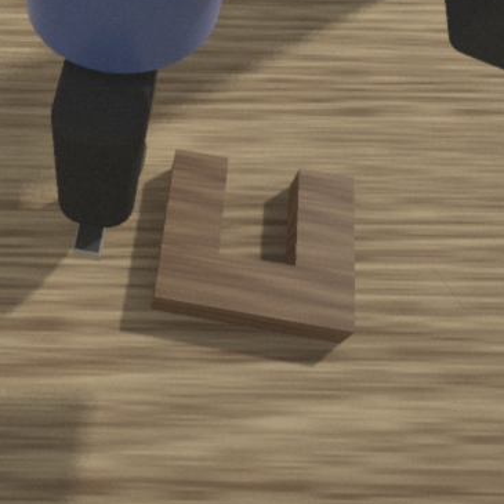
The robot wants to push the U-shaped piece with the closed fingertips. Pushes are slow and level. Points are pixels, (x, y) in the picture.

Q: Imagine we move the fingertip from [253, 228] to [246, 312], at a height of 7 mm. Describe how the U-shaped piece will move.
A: It slides along with almost no turn.
